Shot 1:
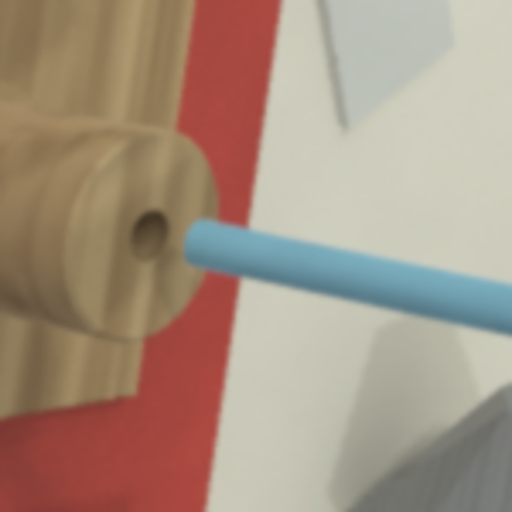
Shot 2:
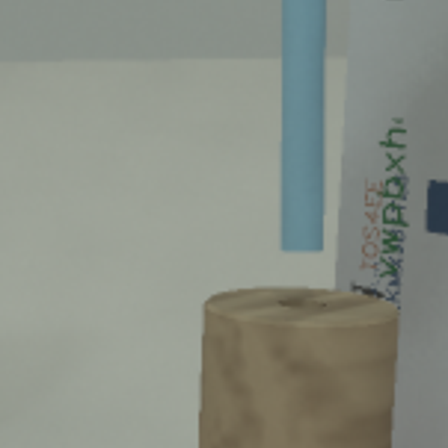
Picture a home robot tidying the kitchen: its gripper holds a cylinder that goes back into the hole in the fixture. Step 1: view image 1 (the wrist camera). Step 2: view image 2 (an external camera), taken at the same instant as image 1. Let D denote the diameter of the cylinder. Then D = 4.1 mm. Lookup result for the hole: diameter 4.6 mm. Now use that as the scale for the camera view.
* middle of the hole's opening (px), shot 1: (149, 235)
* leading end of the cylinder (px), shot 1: (198, 243)
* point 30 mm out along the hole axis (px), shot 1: (450, 297)
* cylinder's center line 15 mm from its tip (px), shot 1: (352, 276)
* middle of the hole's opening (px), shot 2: (301, 304)
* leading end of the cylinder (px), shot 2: (302, 250)
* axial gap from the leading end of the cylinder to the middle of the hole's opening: 5.1 mm
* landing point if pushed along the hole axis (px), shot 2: (299, 304)
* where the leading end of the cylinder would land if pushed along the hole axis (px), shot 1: (151, 233)
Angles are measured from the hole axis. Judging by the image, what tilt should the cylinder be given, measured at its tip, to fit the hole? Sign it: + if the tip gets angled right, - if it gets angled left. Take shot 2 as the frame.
-3°
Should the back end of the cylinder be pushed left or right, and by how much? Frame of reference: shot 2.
Right, 3°
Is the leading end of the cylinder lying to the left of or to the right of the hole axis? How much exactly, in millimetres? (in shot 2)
0.2 mm left
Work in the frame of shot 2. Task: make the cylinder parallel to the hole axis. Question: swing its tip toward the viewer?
no
